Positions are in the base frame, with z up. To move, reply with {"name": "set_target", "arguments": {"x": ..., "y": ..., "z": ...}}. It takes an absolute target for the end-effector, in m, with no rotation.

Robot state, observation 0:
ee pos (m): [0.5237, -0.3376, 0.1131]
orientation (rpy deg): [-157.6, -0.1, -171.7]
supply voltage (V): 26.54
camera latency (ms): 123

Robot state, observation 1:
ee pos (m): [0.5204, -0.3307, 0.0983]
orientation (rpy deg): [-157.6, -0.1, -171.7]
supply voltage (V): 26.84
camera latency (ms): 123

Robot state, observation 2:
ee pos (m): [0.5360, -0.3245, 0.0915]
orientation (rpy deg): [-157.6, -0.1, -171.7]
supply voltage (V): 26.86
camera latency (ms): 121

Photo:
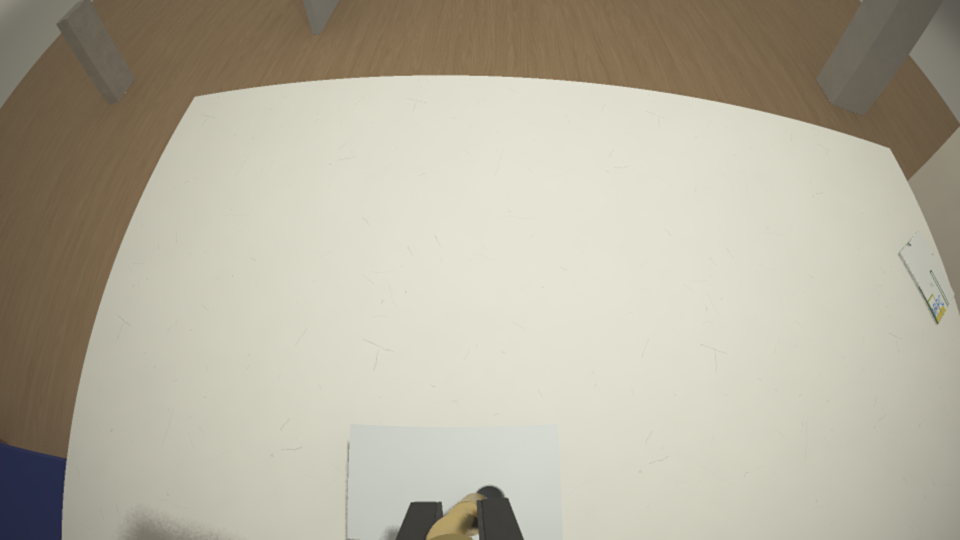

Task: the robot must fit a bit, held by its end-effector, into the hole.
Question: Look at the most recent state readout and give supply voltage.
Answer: 26.86 V
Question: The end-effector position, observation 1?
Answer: [0.5204, -0.3307, 0.0983]
